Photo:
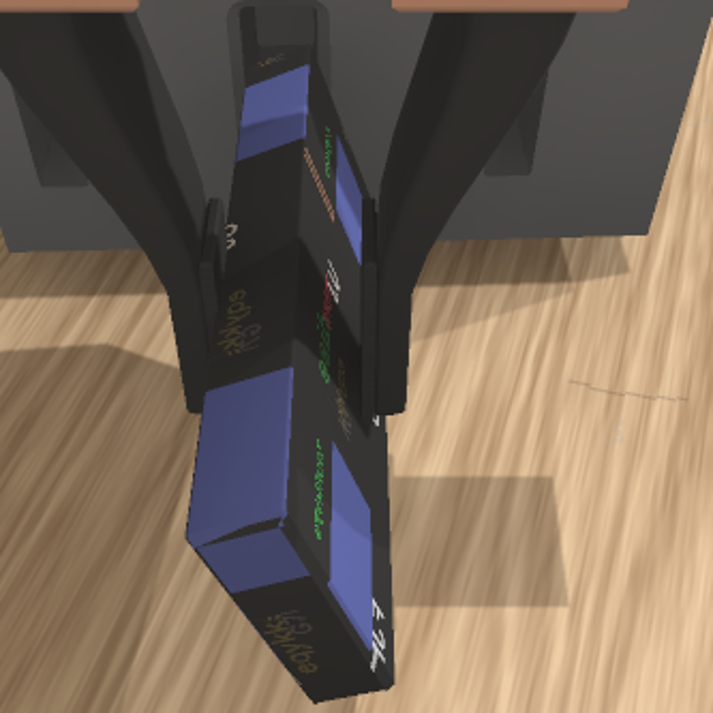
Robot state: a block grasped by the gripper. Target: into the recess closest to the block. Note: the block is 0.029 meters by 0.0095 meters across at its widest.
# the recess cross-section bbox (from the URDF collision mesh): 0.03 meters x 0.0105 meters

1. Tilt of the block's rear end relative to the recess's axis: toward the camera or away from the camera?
toward
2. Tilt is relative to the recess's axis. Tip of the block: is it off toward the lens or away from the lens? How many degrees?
Away from the lens, 4°
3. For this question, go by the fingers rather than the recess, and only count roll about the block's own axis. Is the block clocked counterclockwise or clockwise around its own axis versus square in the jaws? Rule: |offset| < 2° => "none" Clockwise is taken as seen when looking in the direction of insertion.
counterclockwise
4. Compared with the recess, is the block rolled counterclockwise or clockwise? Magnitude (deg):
20° counterclockwise
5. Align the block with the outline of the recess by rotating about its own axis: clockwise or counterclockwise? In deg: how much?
20° clockwise
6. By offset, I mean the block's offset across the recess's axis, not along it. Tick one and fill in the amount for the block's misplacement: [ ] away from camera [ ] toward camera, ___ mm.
Away from camera, 3.0 mm
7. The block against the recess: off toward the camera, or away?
away
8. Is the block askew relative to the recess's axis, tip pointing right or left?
right
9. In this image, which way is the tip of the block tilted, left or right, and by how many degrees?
Right, 3 degrees
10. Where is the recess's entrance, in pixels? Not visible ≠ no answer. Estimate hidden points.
(283, 117)
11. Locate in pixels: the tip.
(317, 147)
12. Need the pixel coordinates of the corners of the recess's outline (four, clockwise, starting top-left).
(238, 13), (317, 11), (322, 205), (255, 207)
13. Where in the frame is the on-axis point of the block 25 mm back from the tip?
(314, 248)
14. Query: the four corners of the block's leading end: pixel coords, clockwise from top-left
(251, 67), (308, 45), (376, 218), (326, 235)
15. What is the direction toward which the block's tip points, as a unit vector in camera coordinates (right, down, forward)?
[0.00, -0.78, 0.62]
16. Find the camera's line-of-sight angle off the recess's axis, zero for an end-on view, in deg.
32
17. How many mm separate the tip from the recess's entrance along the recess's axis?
2.8 mm
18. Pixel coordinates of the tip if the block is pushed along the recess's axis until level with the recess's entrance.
(317, 136)
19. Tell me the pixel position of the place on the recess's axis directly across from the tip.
(283, 129)
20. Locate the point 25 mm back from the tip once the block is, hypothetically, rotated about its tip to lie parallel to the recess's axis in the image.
(322, 260)
